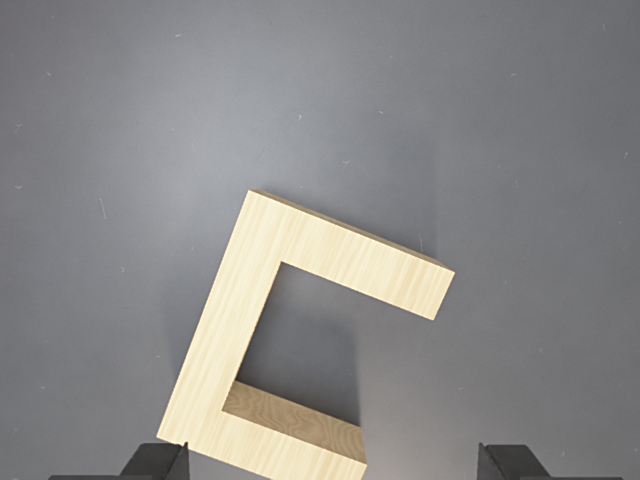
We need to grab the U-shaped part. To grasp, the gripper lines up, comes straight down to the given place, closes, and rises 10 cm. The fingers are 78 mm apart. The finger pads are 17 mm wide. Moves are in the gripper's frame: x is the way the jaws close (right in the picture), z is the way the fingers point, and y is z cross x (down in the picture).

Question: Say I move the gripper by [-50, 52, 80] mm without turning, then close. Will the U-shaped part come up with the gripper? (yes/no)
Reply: no
